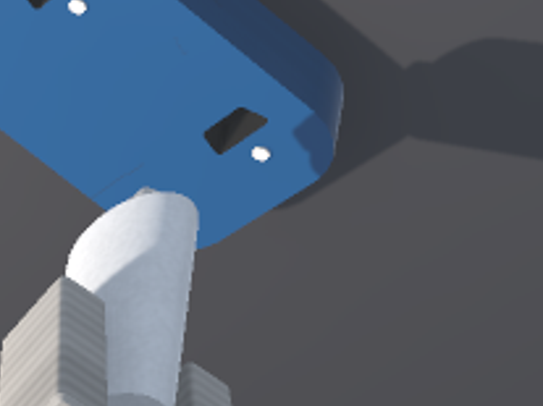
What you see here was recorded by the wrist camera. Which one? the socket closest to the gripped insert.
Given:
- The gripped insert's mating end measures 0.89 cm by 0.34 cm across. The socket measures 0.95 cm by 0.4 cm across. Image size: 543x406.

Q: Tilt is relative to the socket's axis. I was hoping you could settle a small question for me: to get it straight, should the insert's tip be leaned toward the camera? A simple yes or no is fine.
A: Yes

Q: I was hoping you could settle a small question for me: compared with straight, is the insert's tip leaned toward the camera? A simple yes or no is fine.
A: No

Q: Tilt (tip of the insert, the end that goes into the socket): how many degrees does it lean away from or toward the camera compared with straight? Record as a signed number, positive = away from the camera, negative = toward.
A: 4°

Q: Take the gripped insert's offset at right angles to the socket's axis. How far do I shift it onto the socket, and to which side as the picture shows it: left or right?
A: 8 mm to the right

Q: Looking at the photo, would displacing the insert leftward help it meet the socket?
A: No

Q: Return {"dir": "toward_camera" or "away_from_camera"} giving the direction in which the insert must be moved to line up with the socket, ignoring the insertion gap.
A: {"dir": "away_from_camera"}

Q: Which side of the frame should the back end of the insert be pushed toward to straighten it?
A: Left

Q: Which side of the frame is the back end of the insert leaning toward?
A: Right
